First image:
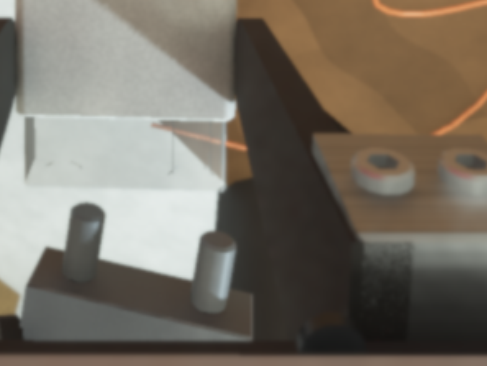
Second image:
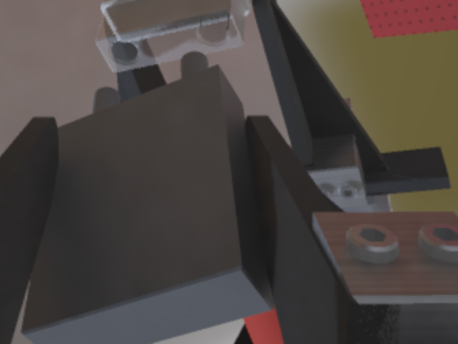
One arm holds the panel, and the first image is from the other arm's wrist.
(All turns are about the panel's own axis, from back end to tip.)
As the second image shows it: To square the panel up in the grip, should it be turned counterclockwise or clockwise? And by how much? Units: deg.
Clockwise, 27 degrees
